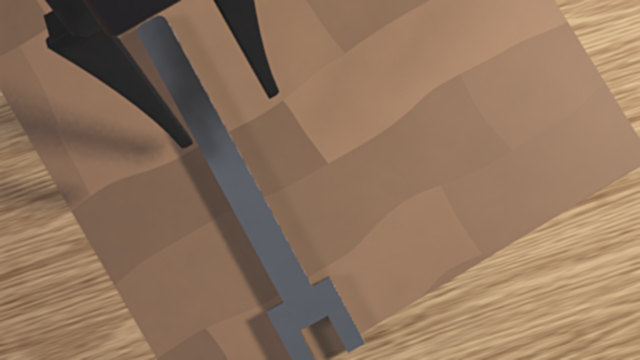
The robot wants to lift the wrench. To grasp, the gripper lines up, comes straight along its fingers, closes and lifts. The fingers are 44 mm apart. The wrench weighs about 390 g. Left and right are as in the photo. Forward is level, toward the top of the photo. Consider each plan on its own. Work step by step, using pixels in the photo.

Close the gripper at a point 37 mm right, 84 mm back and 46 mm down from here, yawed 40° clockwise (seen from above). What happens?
Open fingertips: (266, 269) and (343, 282)
Their height above the table: 9 mm
Way in: a finger hits the wrench at (265, 262).
Answer: A finger hits the wrench on the way in.

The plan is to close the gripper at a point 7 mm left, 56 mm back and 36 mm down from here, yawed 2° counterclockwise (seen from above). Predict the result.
Open fingertips: (190, 247) and (258, 205)
Their height above the table: 20 mm
Way in: clear.
Between the pads: nothing. They close 9 mm short of it.
Answer: The fingers miss it, and close on air.
